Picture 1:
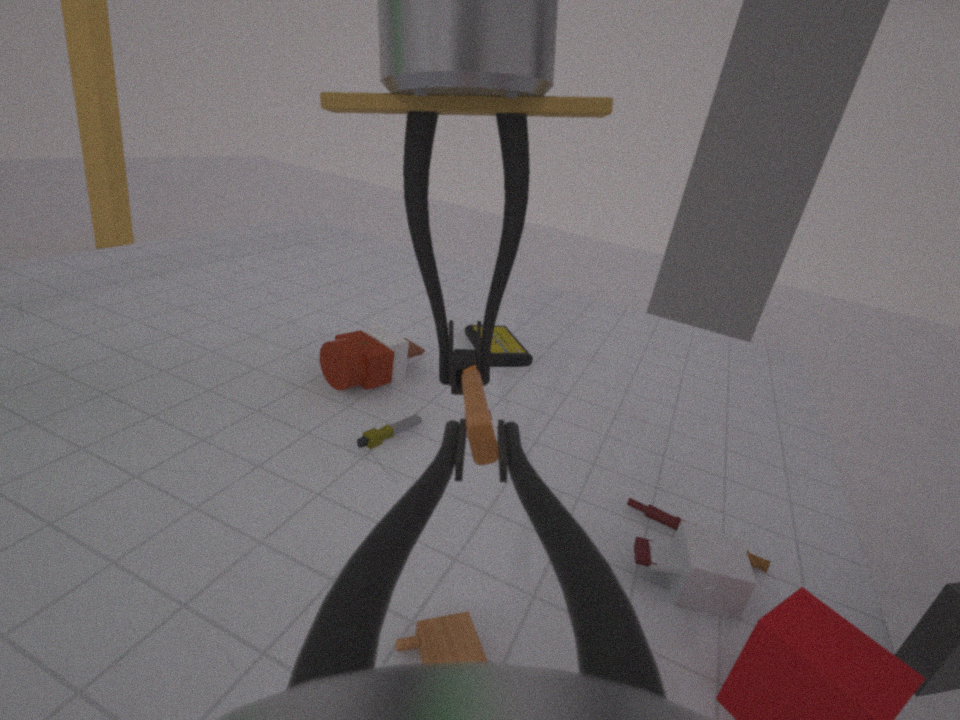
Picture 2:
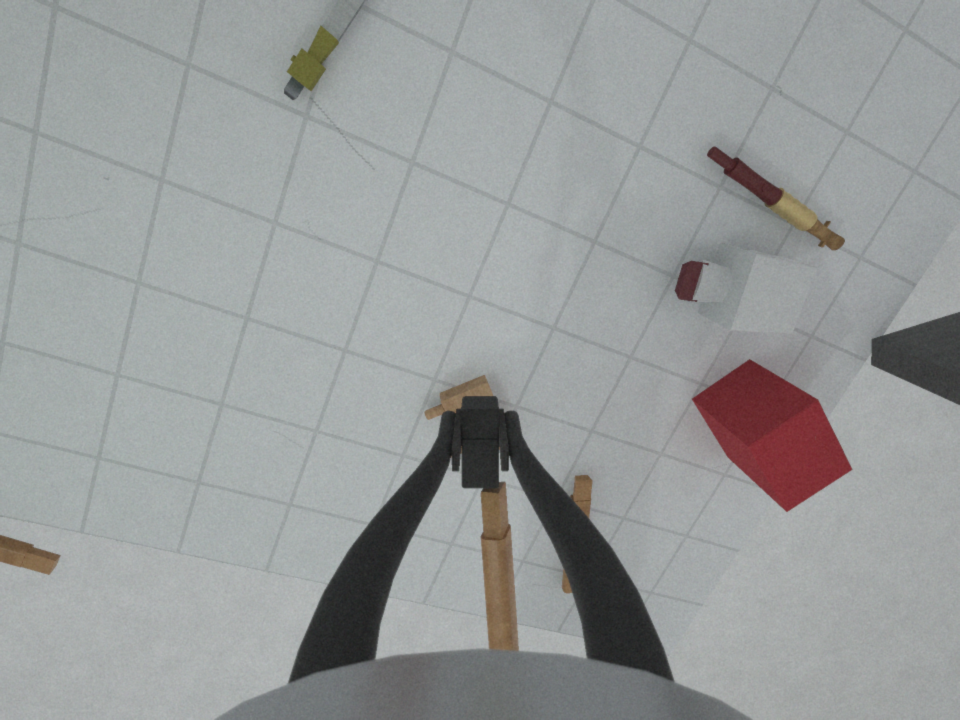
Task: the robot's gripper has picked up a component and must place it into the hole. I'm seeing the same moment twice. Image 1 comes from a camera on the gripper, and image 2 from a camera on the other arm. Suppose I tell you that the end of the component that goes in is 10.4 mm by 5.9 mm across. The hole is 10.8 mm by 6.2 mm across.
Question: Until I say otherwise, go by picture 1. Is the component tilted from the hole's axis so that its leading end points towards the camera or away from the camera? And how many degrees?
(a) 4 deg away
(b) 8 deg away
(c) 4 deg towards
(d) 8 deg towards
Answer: a
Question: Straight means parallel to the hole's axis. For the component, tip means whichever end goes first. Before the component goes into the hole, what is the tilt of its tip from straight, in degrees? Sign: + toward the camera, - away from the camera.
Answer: -4°
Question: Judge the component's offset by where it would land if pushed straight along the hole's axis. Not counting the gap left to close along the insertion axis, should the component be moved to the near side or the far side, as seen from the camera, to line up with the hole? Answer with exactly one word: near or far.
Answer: far
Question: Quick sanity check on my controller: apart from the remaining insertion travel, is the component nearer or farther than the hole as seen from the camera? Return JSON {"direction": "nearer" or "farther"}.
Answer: {"direction": "nearer"}
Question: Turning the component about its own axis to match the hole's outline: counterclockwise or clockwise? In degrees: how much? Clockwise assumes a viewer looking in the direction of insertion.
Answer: Clockwise, 14 deg
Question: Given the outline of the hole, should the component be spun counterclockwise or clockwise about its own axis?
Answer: Clockwise
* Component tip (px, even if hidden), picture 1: [471, 377]
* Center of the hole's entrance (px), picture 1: [463, 378]
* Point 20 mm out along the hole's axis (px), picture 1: [461, 392]
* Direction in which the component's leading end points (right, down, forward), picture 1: [-0.05, -0.20, 0.98]
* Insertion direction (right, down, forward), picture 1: [0.01, -0.25, 0.97]
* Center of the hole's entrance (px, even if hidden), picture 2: [480, 478]
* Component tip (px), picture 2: [492, 487]
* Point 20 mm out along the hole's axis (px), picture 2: [480, 538]
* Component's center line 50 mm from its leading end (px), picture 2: [503, 638]
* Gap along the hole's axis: 0.002 m
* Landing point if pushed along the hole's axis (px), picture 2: [492, 480]
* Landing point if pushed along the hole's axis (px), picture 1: [471, 375]
